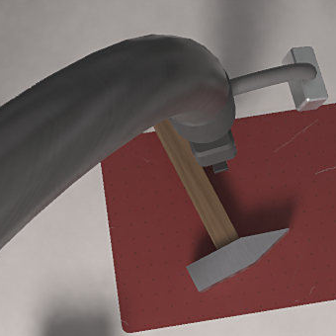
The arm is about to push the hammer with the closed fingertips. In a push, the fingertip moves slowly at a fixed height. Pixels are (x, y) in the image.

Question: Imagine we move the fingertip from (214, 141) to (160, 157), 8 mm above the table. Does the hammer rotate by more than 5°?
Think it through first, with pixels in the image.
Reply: In the image, it goes mostly left.
The center of mass is at (228, 251).
The push's line passes above the center of mass.
Pushing left, above the center of mass, turns it counterclockwise.
Answer: Yes.
